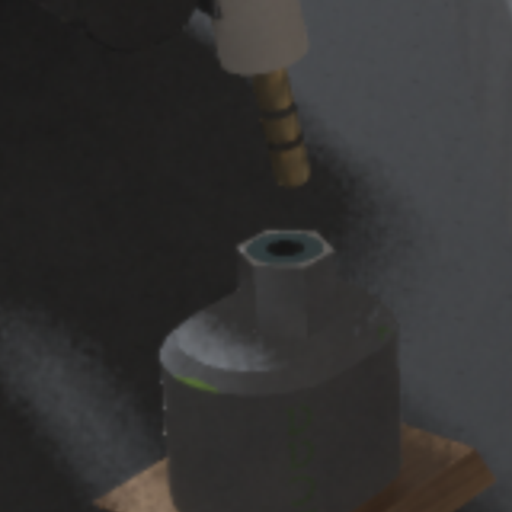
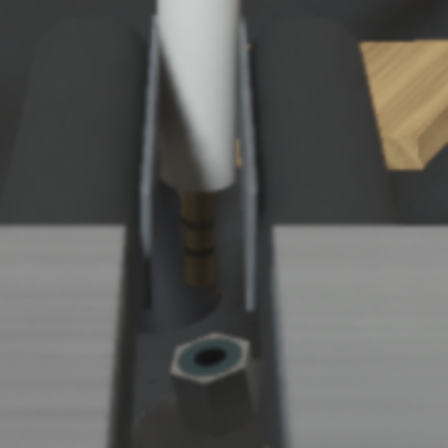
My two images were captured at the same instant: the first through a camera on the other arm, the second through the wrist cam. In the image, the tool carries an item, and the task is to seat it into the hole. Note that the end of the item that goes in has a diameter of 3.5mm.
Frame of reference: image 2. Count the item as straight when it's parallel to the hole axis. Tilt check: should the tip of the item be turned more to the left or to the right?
right
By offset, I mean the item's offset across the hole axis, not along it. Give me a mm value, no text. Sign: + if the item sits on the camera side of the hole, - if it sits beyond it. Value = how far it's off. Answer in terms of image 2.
-3
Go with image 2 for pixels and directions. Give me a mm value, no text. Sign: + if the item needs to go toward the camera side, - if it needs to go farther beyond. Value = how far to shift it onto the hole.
3
